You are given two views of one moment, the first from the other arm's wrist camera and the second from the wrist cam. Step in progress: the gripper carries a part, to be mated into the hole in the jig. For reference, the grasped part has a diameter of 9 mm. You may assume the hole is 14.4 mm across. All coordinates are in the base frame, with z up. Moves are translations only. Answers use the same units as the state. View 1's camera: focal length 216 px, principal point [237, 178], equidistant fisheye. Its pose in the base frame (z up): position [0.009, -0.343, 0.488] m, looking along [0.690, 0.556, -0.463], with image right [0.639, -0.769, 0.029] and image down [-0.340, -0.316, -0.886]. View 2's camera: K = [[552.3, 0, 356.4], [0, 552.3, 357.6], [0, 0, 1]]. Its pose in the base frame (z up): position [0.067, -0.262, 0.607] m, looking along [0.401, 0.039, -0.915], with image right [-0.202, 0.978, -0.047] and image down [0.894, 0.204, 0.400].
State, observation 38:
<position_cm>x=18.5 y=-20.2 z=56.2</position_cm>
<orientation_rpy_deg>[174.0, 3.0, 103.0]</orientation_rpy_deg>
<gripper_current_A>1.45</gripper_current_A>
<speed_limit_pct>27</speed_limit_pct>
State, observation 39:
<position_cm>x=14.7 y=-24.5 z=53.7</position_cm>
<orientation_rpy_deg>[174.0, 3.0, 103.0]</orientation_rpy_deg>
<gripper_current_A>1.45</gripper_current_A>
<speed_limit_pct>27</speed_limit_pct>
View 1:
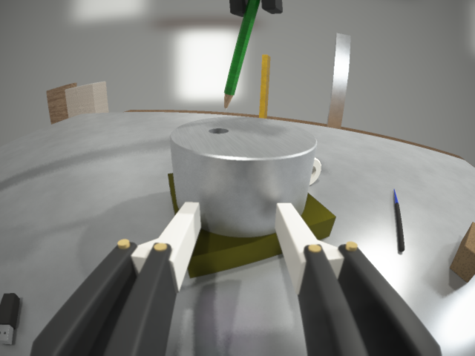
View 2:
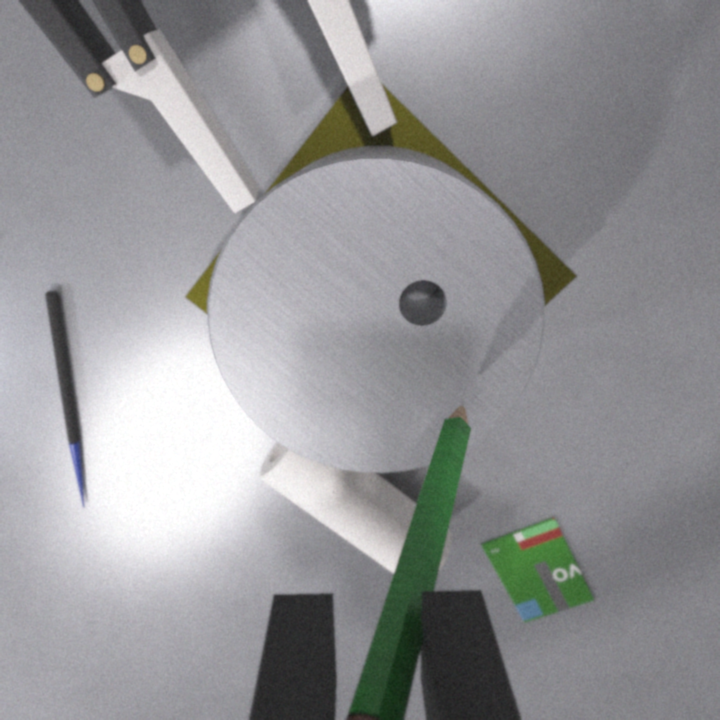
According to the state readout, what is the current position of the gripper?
x=14.7 y=-24.5 z=53.7
